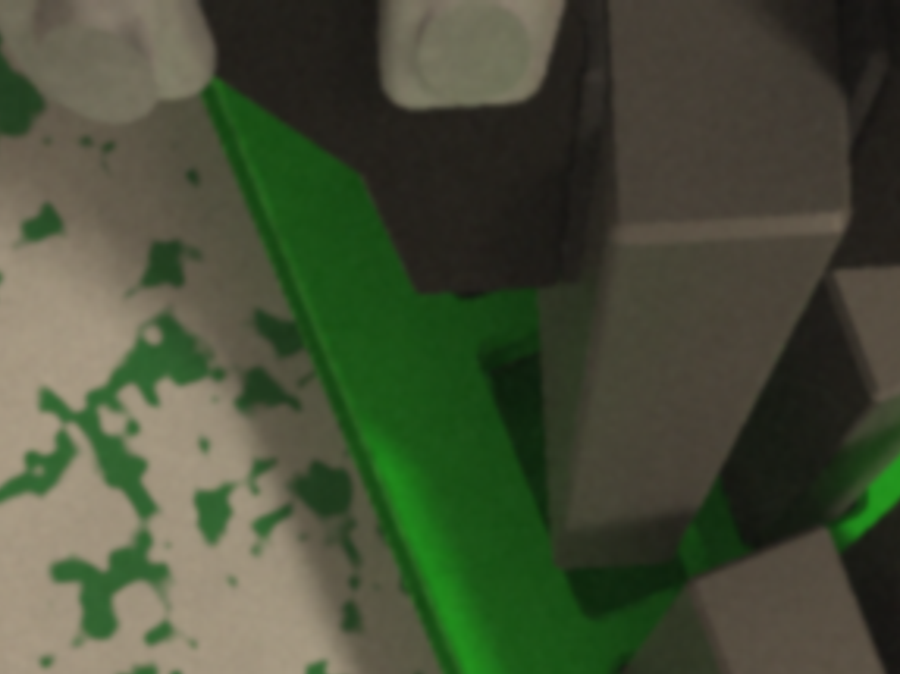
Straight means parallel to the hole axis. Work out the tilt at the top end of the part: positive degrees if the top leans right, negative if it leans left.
-3°
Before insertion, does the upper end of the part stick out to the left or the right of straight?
left
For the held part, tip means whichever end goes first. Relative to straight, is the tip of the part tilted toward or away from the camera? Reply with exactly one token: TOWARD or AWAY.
AWAY
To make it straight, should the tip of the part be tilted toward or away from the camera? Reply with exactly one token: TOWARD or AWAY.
TOWARD
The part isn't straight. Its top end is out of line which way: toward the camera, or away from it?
toward
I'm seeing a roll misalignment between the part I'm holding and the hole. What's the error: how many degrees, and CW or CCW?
20° CW
